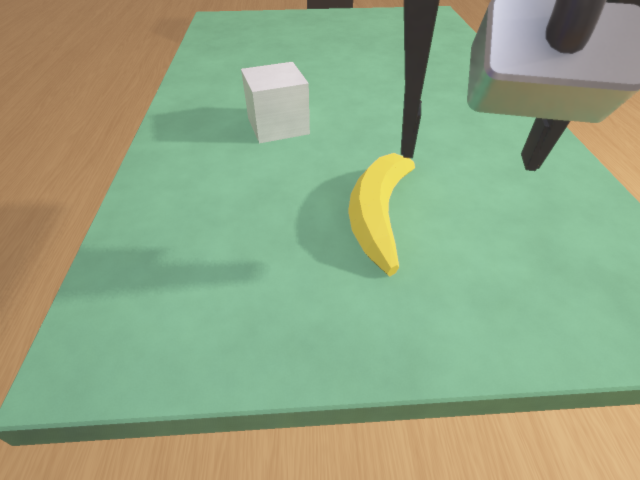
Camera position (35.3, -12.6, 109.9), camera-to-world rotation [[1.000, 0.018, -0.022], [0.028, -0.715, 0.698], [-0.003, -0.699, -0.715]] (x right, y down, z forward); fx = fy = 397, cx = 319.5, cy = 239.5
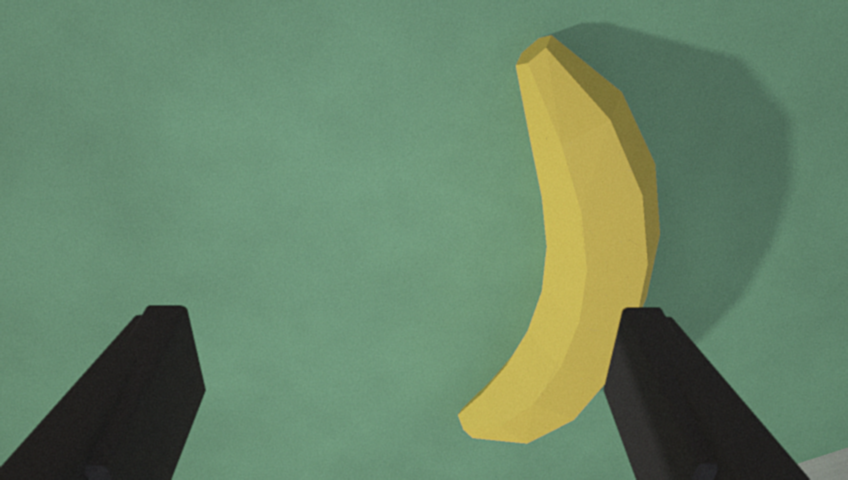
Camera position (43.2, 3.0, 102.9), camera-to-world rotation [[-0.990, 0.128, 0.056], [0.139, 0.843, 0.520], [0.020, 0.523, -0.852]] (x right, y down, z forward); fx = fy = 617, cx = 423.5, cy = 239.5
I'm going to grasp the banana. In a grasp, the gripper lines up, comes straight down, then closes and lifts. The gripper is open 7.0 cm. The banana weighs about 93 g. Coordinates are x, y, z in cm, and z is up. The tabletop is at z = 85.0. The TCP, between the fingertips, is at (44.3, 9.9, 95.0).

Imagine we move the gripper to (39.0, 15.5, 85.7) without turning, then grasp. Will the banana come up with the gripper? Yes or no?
Yes

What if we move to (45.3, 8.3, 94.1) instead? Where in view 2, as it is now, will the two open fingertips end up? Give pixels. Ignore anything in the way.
(123, 252) and (541, 254)

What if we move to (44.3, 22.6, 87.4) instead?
(366, 466) and (550, 466)
